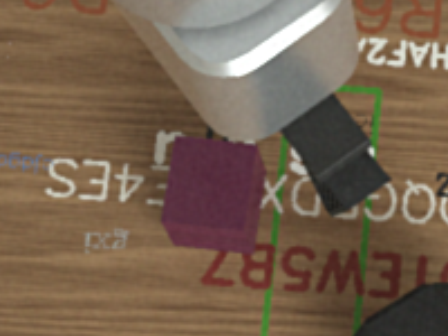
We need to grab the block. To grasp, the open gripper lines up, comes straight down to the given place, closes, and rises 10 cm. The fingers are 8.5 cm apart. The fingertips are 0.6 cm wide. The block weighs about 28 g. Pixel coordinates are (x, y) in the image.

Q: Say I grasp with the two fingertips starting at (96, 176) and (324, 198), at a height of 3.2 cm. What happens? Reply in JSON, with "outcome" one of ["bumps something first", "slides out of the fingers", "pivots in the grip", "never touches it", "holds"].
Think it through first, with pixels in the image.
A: Way in: clear.
Between the pads: nothing. They close 0.3 cm short of it.
Answer: {"outcome": "never touches it"}
